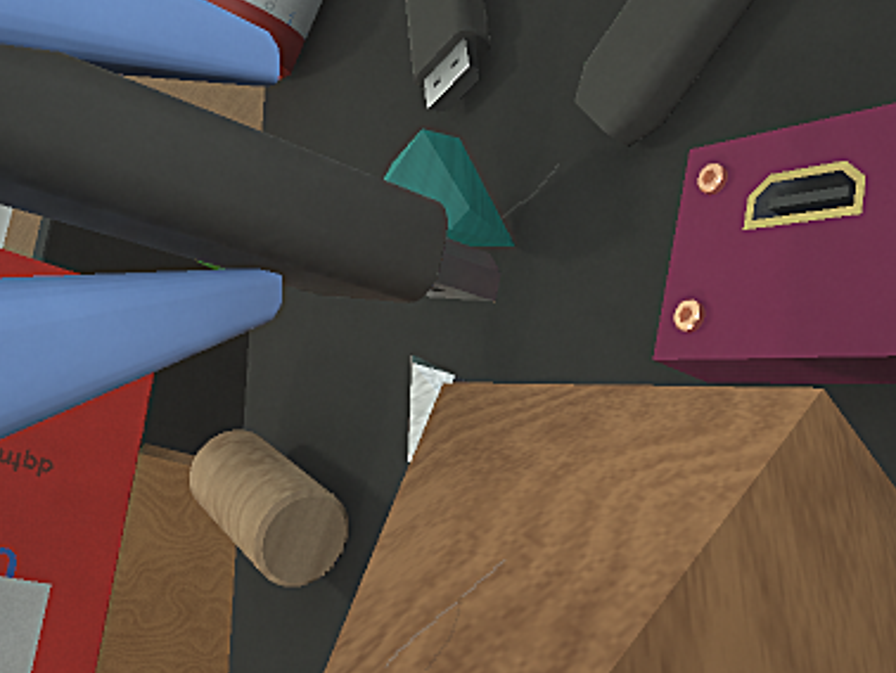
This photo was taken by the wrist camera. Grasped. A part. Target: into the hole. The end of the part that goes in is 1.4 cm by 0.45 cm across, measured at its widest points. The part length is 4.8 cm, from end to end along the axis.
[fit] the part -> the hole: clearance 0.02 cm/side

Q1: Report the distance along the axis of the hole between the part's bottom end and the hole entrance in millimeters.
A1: 40.7 mm

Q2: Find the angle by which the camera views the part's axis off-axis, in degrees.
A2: 50°

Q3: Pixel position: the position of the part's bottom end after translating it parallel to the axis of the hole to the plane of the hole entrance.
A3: [723, 388]

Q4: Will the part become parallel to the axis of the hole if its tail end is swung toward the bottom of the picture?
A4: No

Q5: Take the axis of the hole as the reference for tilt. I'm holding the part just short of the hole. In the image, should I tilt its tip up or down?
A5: Down

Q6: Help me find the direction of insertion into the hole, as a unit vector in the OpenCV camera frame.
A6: [0.76, 0.35, 0.56]

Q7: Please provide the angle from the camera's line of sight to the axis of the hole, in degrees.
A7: 43°

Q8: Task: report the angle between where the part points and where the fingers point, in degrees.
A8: 17°

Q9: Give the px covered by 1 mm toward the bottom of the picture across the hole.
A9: 8.5

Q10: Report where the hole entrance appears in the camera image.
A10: [803, 194]

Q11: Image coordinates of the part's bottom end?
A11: [452, 275]

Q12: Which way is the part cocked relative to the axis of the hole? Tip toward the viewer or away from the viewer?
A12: Away

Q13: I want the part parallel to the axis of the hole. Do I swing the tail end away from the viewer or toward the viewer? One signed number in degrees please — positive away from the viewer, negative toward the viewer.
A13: +9
